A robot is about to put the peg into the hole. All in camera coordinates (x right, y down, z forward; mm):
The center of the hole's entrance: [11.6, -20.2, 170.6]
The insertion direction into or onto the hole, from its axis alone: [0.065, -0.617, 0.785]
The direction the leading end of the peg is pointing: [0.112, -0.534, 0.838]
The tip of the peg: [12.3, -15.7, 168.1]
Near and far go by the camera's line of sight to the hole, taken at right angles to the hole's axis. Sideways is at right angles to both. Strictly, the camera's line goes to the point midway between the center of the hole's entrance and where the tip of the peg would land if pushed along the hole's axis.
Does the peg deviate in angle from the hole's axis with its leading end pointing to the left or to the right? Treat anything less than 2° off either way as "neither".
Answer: Right
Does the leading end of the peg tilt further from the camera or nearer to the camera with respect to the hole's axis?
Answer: Further
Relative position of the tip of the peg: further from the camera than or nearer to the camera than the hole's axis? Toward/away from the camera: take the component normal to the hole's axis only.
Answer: Further
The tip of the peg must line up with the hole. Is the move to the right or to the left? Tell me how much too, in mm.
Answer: 1 mm left
